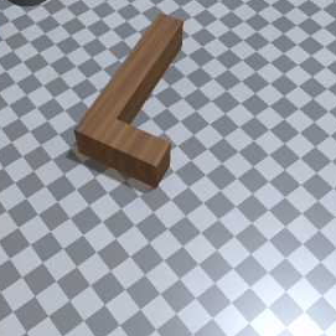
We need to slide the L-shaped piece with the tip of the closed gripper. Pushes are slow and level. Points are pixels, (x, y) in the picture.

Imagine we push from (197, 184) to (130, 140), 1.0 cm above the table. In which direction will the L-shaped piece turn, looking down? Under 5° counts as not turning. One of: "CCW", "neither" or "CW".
CW
